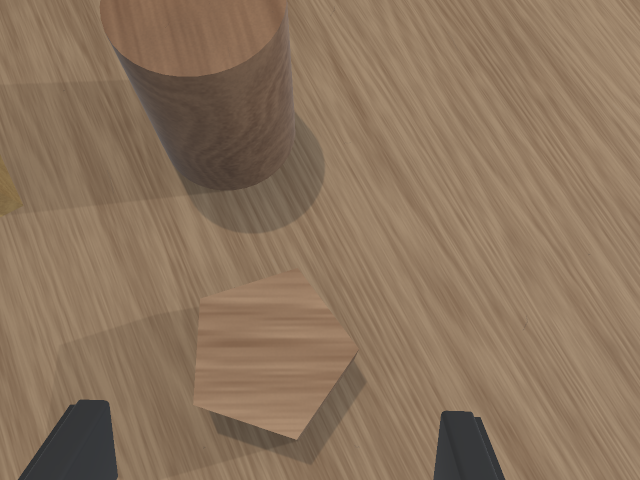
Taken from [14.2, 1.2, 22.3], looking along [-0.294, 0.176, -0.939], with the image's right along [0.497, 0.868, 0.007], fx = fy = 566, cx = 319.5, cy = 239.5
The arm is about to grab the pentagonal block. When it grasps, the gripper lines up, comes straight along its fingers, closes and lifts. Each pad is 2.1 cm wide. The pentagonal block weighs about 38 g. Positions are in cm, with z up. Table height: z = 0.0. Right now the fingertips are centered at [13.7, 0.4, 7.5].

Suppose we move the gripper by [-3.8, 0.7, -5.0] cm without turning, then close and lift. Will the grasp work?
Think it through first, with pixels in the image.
Open fingertips: [139, 332] and [364, 338]
Their height above the table: 2.5 cm
Way in: clear.
The fingers overlap it by 1.3 cm from their tips.
Width at the pads: 5.5 cm
Once gripped, the pads press on it head-on.
Weight: about 38 g
Center of mass: [272, 355]
The pads can hold that.
Answer: Yes

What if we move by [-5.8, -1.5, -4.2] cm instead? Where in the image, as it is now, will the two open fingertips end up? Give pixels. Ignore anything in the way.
[48, 309] and [279, 316]

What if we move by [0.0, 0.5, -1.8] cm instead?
[151, 431] and [437, 440]

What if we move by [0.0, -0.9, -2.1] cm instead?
[110, 457] and [395, 465]

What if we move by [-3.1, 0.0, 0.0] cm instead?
[68, 331] and [370, 340]

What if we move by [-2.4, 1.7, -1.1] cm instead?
[150, 331] and [431, 340]

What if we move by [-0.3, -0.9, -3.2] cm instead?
[119, 448] and [385, 457]
